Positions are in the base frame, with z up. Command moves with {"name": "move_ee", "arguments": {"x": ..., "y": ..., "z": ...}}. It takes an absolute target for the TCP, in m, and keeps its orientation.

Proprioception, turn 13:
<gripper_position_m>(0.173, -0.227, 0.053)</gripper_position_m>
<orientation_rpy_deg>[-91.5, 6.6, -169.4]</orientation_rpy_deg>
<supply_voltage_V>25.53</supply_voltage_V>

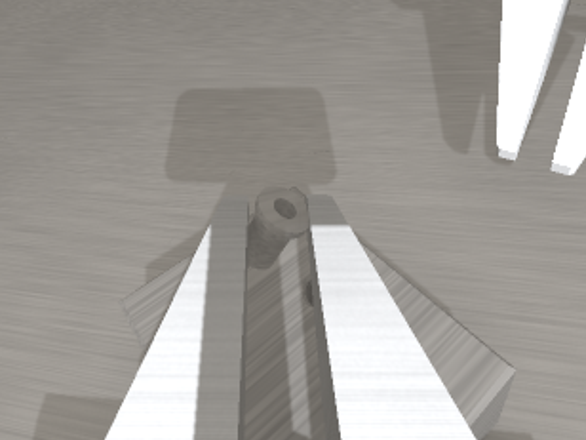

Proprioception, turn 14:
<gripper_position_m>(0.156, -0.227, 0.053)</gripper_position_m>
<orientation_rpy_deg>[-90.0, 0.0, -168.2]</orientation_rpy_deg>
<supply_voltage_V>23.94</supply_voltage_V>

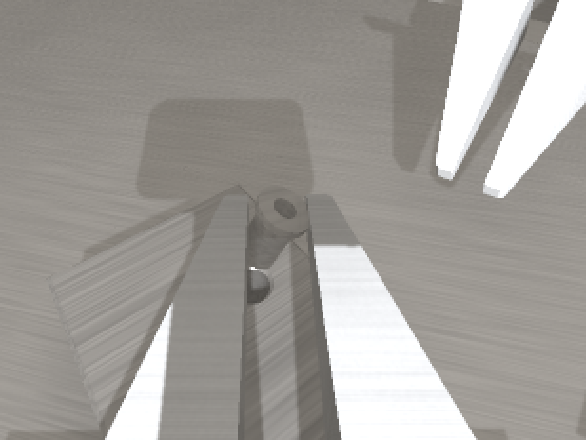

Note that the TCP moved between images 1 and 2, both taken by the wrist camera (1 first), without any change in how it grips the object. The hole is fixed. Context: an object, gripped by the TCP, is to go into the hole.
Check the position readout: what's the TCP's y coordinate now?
-0.227
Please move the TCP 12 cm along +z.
{"name": "move_ee", "arguments": {"x": 0.156, "y": -0.227, "z": 0.173}}
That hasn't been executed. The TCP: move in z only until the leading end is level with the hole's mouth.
{"name": "move_ee", "arguments": {"x": 0.156, "y": -0.227, "z": 0.037}}
